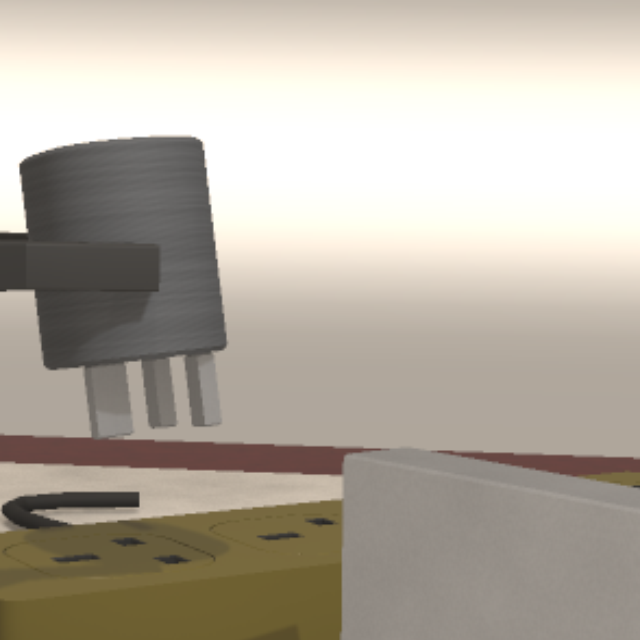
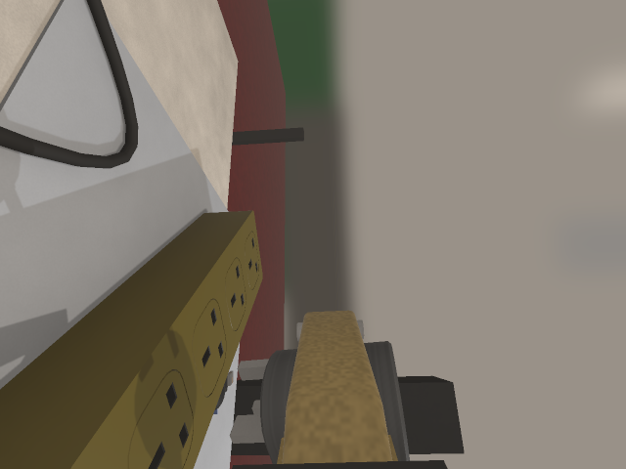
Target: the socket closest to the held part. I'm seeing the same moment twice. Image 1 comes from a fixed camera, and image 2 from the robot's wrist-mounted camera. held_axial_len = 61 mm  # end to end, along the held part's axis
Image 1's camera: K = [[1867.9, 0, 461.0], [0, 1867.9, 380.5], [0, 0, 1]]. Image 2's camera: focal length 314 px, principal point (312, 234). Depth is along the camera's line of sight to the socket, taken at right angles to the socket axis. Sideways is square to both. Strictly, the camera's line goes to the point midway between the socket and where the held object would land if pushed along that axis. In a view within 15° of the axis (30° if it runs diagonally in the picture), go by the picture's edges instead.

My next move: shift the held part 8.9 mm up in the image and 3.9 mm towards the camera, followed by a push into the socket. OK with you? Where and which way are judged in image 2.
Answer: No. That move goes the wrong way. Tilt the held part's tail end 9 degrees away from the camera, pivoting on its tip. Move the held part 8.9 mm down in the image and 3.9 mm towards the camera. Then push it straight in.
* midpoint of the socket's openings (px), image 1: (108, 554)
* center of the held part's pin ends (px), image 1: (145, 432)
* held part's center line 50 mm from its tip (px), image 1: (117, 202)
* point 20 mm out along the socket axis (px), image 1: (108, 462)
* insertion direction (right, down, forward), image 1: [-0.02, 0.99, 0.11]
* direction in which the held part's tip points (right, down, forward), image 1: [0.11, 0.99, 0.04]
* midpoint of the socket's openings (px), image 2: (167, 439)
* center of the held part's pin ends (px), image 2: (240, 411)
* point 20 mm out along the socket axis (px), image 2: (219, 438)
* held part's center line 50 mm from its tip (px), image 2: (368, 404)
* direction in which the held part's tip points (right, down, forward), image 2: [-0.98, 0.14, 0.17]
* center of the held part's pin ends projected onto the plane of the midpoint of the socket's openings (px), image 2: (176, 412)
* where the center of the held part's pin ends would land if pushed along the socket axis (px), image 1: (145, 548)

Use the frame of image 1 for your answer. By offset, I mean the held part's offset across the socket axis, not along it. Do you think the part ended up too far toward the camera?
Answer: No

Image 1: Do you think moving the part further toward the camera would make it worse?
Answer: No
